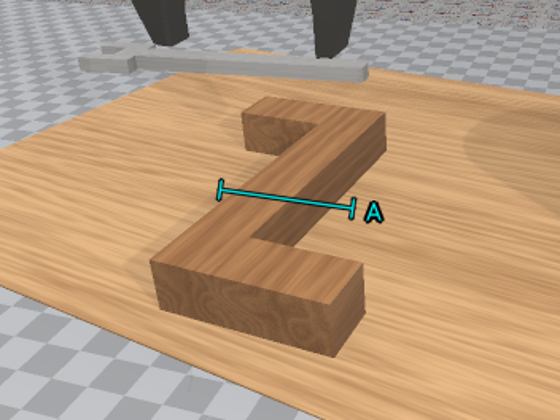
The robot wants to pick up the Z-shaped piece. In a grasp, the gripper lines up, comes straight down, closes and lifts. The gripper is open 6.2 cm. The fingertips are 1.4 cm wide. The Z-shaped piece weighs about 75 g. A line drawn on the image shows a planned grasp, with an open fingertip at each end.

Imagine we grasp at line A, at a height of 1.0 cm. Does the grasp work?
Yes
